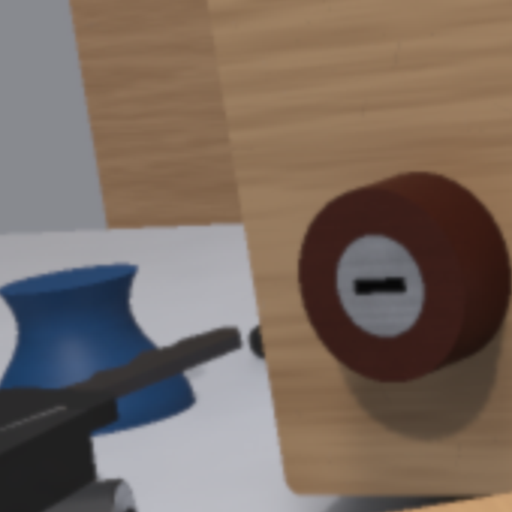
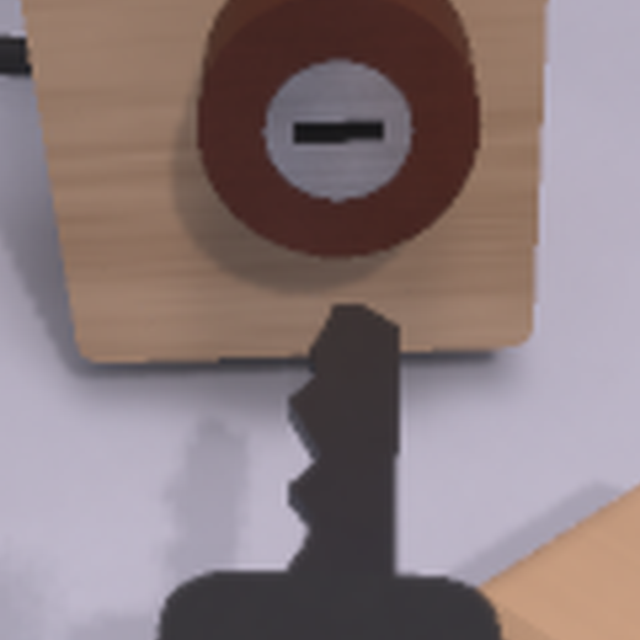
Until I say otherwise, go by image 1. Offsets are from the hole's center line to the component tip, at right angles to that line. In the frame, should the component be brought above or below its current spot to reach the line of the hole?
Below

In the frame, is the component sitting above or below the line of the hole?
Above

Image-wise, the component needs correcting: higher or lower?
Lower

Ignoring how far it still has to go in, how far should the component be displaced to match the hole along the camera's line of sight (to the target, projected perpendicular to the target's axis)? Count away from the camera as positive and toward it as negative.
+0.9 mm

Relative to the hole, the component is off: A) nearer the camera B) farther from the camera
A

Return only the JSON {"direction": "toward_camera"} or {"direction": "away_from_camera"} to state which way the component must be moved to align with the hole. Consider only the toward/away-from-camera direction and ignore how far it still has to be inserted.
{"direction": "away_from_camera"}

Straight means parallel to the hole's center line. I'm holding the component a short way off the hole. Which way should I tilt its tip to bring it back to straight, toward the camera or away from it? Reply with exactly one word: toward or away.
away
